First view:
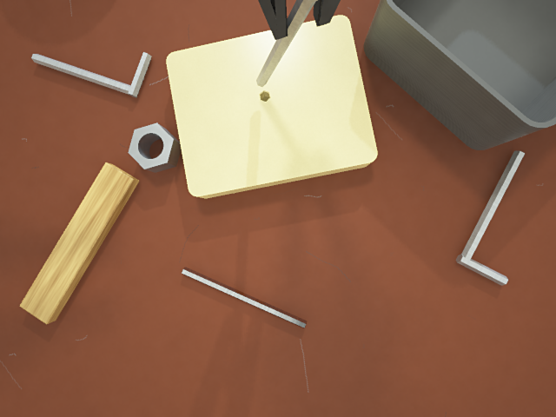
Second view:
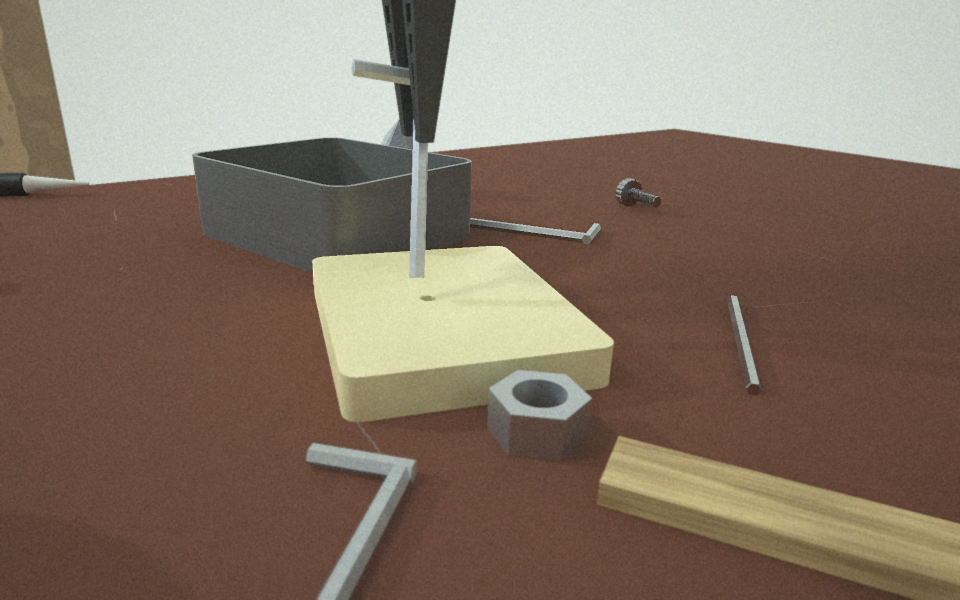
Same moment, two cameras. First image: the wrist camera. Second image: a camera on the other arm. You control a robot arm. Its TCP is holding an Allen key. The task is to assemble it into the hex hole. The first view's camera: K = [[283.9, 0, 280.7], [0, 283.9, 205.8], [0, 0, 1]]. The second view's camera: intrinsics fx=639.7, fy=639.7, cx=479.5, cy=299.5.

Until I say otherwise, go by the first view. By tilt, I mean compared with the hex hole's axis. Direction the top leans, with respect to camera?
Toward the camera.
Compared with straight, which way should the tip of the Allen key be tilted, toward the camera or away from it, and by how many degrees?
Toward the camera, 8°
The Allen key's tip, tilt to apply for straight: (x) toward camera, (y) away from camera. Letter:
x
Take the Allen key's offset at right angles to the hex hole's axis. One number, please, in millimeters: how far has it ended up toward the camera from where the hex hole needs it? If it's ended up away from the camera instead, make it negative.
-4.5 mm
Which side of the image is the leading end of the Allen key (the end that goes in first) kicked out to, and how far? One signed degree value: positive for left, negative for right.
19°
